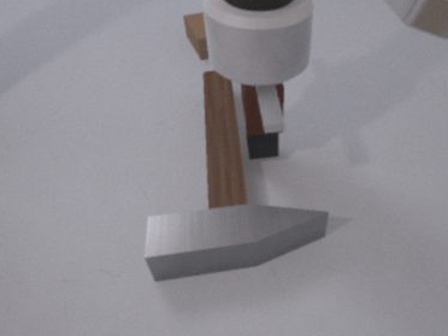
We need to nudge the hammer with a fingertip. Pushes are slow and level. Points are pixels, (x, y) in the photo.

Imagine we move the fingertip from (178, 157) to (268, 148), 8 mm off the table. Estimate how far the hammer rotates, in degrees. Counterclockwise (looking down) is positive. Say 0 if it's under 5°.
-39
